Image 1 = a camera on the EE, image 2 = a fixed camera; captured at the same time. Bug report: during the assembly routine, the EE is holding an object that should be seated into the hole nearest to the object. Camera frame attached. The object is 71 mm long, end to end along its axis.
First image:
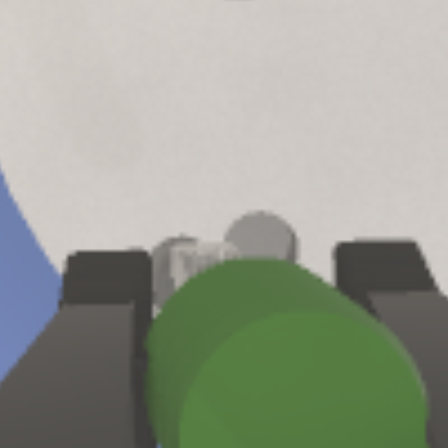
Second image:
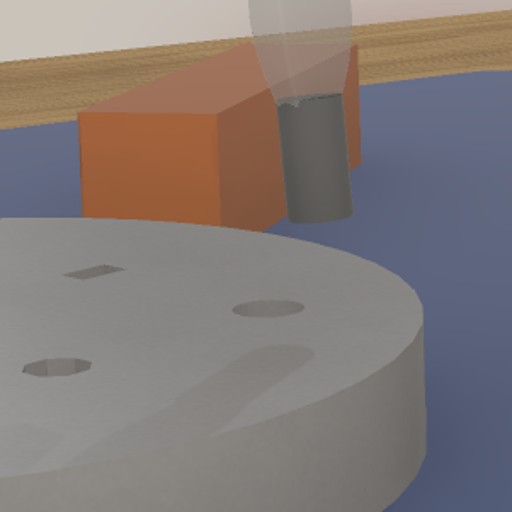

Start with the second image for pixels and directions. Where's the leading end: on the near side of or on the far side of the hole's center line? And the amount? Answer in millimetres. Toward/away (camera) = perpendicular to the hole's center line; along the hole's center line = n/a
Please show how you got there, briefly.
Leading end at x=320, y=218, hole at x=268, y=308
Gap along the axis ≈ 12.1 mm
Pushed straight in, it lands at x=324, y=319
Its miss has a component of 13.5 px to the near side
Scale that way ≈ 2.07 px/mm
Offset = 13.5 / 2.07 = 6.5 mm
Answer: near side, 6.5 mm

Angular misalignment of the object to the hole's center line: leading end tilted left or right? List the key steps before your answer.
Leading end at x=320, y=218
20 mm back along its center line: x=304, y=48
If it were straight, that would be at x=315, y=48
The difference has a component of 10.8 px left
At about 8.63 px/mm, that's 10.8 / 8.63 = 1.3 mm
Its tail end leans asin(1.3 / 20) = 4° that way, so its leading end points right
Answer: right

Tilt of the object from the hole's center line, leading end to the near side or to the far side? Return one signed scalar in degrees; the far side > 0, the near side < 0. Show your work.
Leading end at x=320, y=218
20 mm back along its center line: x=304, y=48
If it were straight, that would be at x=315, y=48
The difference has a component of 1.6 px to the far side
At about 1.1 px/mm, that's 1.6 / 1.1 = 1.5 mm
Its tail end leans asin(1.5 / 20) = 4° that way, so its leading end points to the near side
Answer: -4
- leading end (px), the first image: x=180, y=273
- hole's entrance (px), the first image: x=260, y=250
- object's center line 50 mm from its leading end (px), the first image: x=253, y=370
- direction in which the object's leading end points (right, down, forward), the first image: [-0.11, 0.09, 0.99]
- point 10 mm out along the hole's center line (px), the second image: x=265, y=226
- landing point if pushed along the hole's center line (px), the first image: x=179, y=257
